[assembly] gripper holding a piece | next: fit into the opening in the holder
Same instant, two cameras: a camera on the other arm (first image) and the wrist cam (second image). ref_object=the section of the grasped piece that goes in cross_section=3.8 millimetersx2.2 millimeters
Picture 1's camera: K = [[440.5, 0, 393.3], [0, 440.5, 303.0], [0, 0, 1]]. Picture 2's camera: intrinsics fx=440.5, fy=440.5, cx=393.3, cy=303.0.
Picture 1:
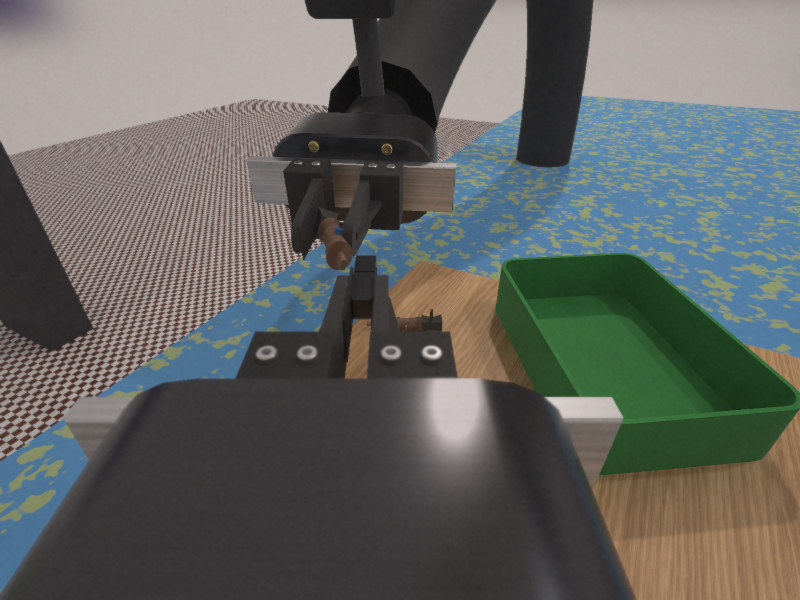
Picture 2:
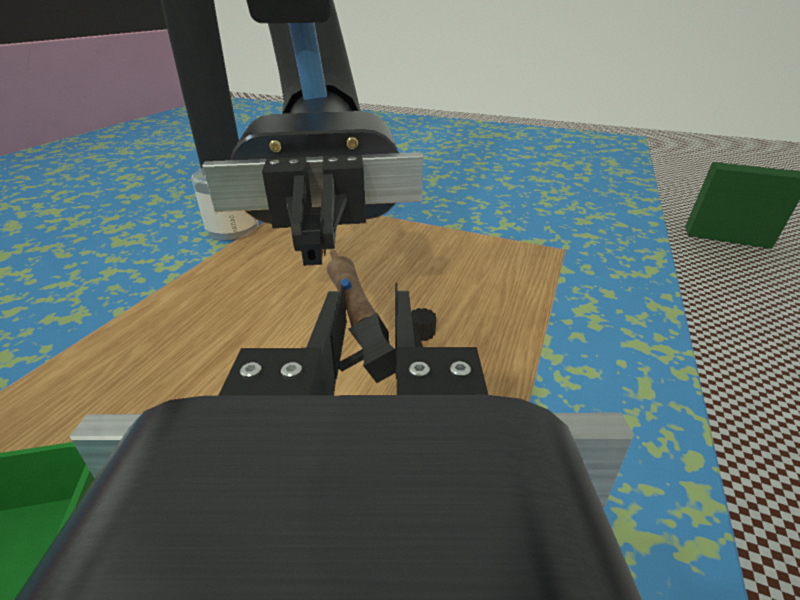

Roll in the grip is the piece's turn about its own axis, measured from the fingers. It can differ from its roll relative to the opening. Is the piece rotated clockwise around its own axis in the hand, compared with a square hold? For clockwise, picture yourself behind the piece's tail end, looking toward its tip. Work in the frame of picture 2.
No

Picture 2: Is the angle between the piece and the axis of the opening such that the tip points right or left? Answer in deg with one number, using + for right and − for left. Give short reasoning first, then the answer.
Tip at (334, 254)
50 mm back along its center line: (383, 363)
If it were straight, that would be at (333, 354)
The difference has a component of 52.0 px right
At about 3.99 px/mm, that's 52.0 / 3.99 = 13.0 mm
Its tail end leans asin(13.0 / 50) = 15° that way, so its tip points left
Final answer: -15

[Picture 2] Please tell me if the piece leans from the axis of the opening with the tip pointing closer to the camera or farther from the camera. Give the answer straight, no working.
Closer

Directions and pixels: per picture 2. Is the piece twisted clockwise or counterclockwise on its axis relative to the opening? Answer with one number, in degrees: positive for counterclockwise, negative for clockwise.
22

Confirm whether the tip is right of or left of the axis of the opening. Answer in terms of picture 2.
Right

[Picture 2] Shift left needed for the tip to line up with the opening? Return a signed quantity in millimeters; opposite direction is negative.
7.4

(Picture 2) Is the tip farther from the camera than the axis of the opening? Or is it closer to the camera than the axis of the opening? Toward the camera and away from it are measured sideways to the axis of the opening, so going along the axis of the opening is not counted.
Closer

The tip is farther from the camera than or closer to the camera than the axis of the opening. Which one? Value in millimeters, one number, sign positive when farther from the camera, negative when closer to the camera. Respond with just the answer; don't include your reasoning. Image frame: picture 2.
-1.2
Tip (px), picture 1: (343, 265)
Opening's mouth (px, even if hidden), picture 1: (366, 266)
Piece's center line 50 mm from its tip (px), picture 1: (325, 221)
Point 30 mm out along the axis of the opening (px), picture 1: (370, 227)
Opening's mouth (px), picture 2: (311, 255)
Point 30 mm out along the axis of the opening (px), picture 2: (306, 307)
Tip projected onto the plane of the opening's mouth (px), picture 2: (334, 253)
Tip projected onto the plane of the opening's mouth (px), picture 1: (343, 266)
